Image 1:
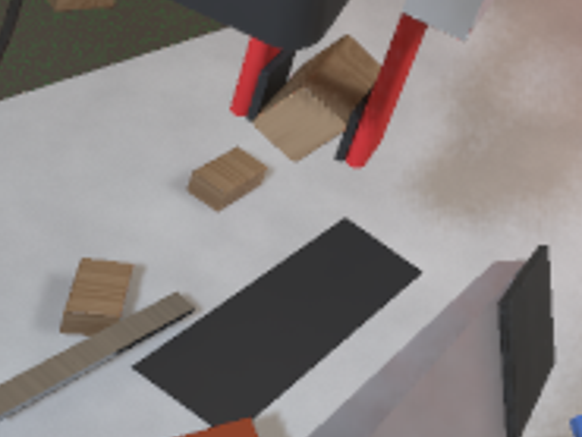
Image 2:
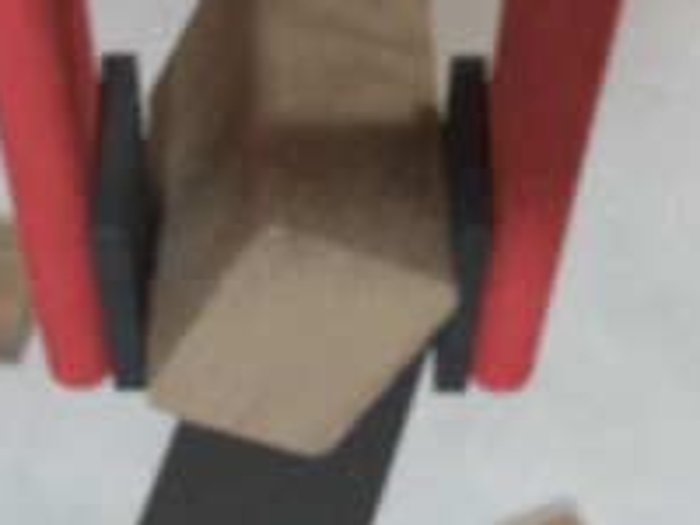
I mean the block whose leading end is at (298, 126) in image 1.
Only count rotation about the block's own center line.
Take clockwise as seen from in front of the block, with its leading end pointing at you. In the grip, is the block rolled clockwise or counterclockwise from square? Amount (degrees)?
28° clockwise
